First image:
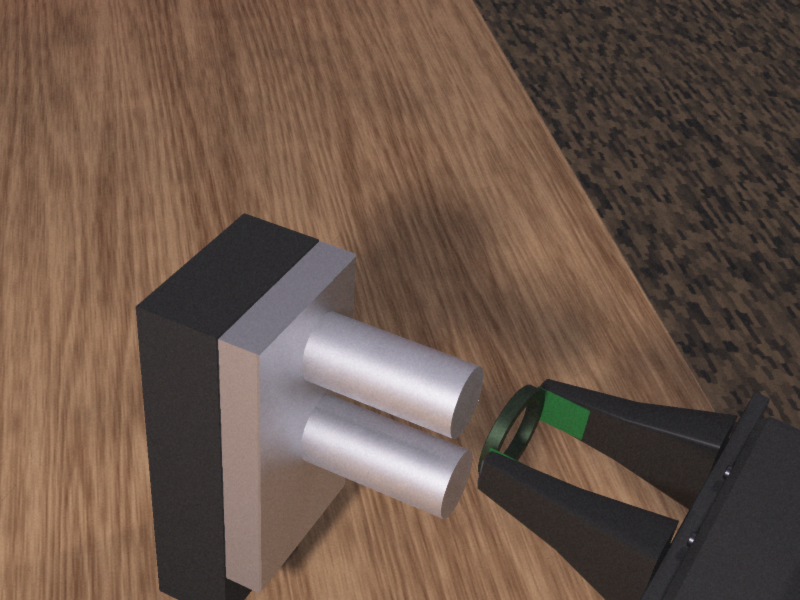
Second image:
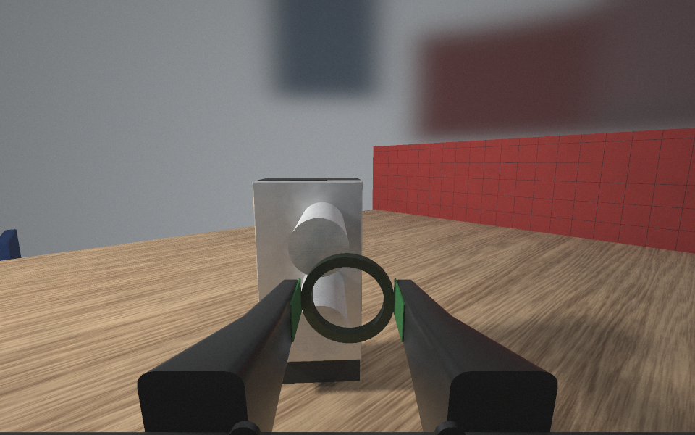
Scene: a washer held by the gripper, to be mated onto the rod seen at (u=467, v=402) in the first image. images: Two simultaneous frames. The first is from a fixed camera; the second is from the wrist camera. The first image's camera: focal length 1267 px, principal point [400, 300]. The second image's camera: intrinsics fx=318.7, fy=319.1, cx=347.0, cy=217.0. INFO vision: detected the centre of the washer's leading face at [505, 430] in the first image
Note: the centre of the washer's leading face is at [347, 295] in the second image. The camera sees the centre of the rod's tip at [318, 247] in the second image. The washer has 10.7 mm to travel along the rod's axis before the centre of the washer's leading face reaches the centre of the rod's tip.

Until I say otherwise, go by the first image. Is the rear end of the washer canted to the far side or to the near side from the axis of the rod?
near side
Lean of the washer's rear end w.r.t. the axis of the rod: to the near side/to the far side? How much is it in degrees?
near side, 2 degrees
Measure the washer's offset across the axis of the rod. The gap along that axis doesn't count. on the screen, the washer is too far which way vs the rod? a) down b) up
a
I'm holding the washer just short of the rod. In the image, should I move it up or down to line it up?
up
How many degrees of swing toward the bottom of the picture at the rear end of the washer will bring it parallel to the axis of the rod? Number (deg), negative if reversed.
-8
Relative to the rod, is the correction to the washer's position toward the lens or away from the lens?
Toward the lens
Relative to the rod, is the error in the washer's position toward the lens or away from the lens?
Away from the lens
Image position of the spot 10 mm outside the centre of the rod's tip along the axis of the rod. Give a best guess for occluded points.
[495, 413]
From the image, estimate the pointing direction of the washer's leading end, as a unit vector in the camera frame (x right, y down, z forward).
[-0.82, -0.44, 0.37]
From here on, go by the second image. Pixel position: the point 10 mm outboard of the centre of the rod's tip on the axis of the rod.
[317, 254]
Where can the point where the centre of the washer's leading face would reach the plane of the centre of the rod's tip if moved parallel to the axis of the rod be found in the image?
[346, 285]
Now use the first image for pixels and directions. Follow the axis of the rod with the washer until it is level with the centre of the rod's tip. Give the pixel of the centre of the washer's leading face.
[476, 419]
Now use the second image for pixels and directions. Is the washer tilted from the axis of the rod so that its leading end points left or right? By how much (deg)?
right, 7 degrees
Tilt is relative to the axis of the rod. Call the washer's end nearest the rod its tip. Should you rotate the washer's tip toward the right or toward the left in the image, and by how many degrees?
Toward the left, 7°
